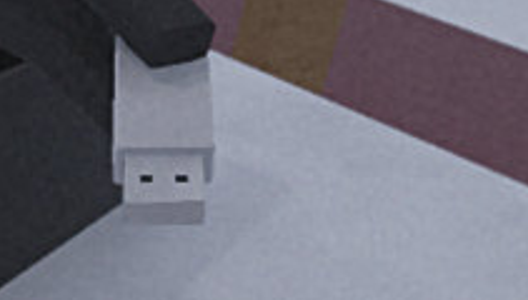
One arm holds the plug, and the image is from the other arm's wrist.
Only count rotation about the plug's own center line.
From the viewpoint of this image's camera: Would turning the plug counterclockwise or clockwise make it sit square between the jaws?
Clockwise
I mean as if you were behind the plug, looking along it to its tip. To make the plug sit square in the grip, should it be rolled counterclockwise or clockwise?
Counterclockwise
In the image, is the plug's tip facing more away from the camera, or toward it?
Toward
